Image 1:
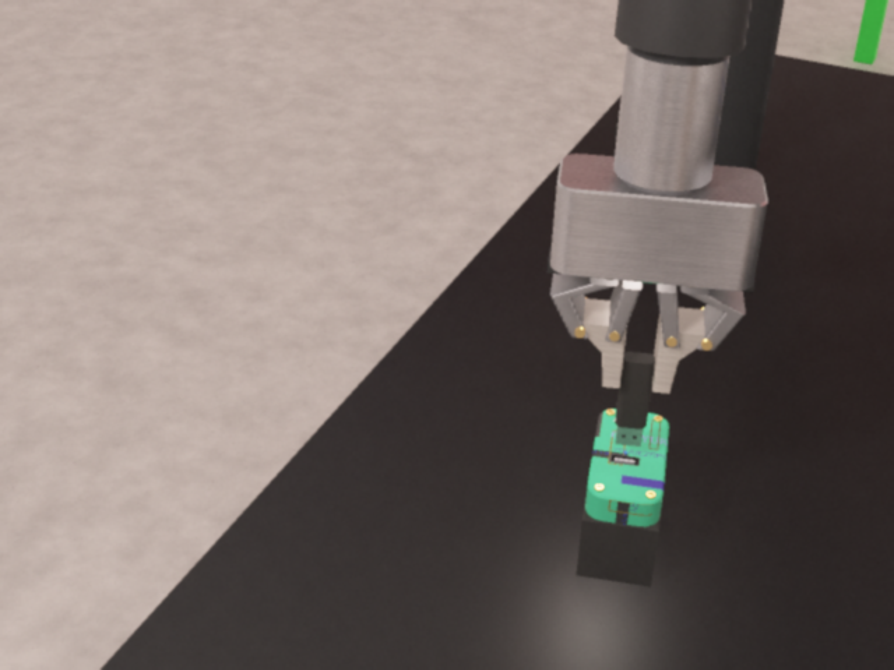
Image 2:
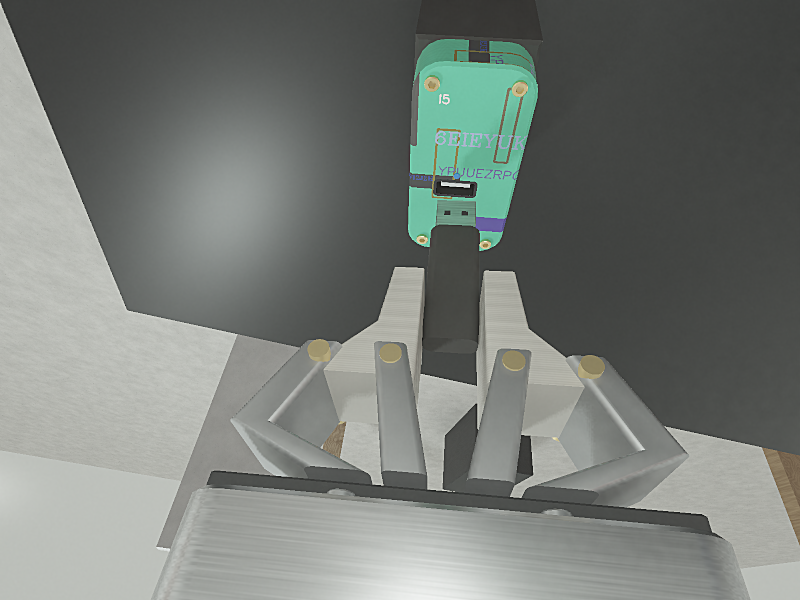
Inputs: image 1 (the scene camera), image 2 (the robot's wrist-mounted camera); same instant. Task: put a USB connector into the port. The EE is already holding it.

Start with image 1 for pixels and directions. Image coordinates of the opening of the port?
[624, 459]

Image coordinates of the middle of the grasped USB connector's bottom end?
[628, 442]

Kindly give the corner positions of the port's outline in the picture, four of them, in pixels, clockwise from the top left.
[611, 454], [638, 458], [637, 465], [611, 461]

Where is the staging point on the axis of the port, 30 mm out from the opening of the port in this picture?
[631, 408]

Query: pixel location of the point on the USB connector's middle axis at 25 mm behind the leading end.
[633, 401]

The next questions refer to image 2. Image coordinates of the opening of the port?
[455, 188]

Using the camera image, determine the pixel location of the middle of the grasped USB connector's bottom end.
[456, 205]

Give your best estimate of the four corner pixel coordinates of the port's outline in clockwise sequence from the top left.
[436, 181], [475, 183], [472, 196], [435, 193]

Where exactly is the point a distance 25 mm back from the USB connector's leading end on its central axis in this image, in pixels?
[453, 267]

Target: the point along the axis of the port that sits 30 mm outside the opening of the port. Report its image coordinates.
[452, 254]

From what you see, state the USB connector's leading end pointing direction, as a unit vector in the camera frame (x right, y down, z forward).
[0.10, -0.82, 0.56]

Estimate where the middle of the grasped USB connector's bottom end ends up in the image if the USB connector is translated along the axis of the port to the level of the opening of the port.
[457, 186]

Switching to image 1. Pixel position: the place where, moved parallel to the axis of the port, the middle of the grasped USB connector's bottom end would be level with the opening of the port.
[626, 458]

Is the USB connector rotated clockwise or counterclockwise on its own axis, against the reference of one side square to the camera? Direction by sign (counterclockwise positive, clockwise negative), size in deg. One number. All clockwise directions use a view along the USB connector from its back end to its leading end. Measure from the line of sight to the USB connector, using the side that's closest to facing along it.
3

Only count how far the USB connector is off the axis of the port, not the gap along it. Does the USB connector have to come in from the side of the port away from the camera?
Yes

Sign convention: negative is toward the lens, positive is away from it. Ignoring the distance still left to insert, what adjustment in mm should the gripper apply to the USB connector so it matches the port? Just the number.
-1.1

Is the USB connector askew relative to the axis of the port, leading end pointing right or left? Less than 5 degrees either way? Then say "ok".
ok

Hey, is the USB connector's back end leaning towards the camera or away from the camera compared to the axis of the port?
towards

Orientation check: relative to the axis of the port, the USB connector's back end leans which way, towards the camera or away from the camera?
towards

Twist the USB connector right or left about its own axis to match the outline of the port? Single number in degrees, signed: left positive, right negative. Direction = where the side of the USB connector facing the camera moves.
3
